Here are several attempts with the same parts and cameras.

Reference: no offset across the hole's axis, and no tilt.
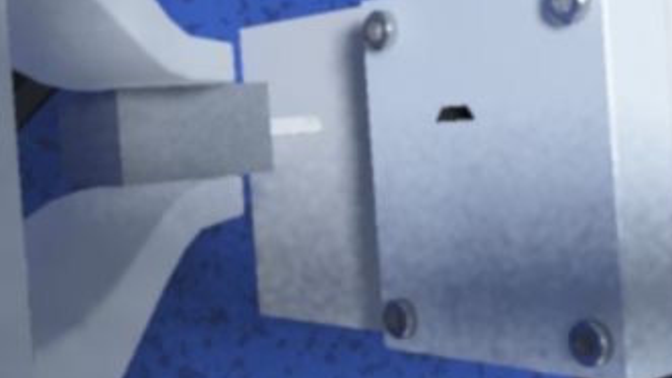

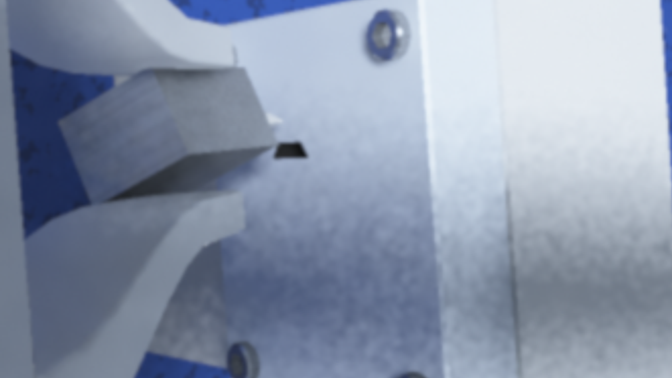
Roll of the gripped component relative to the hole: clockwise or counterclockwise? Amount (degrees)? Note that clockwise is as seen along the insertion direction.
22 deg counterclockwise
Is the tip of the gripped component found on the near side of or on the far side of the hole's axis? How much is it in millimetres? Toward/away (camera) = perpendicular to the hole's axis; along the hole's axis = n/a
0 mm
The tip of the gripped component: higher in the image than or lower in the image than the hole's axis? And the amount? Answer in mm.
4 mm higher
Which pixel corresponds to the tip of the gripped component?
(261, 127)
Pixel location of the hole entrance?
(289, 150)
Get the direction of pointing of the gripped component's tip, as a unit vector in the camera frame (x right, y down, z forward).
[0.46, -0.05, 0.89]
